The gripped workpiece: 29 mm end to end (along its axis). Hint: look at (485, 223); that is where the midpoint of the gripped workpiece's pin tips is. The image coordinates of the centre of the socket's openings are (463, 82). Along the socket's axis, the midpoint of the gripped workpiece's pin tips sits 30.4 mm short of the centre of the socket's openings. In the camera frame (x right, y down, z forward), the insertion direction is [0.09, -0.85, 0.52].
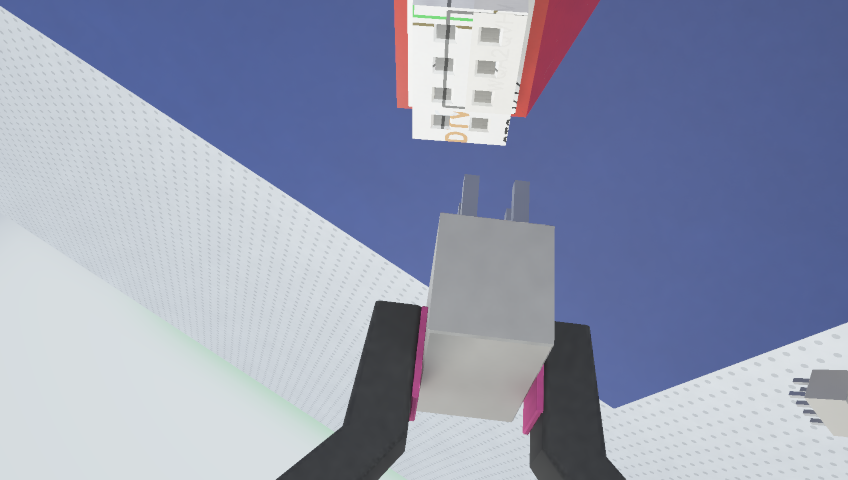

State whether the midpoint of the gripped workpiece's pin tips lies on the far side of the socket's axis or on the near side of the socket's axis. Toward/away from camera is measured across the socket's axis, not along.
Far side

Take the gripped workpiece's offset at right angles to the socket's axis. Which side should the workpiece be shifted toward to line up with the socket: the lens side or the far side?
the lens side

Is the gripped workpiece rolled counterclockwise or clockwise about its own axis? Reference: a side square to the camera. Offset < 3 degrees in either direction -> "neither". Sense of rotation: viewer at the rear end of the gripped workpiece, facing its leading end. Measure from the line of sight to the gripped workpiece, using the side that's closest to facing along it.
Clockwise

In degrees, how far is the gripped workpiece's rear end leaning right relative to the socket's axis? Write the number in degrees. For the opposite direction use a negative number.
-1

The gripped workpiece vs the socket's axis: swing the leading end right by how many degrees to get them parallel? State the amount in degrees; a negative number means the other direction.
-1

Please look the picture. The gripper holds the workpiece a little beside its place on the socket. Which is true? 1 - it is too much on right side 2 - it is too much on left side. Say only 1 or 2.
1

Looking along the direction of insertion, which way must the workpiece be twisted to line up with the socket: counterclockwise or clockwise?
counterclockwise

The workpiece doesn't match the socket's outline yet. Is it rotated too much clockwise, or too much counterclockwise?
It's rotated too much clockwise.
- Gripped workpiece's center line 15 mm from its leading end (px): (480, 299)
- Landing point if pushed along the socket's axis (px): (492, 93)
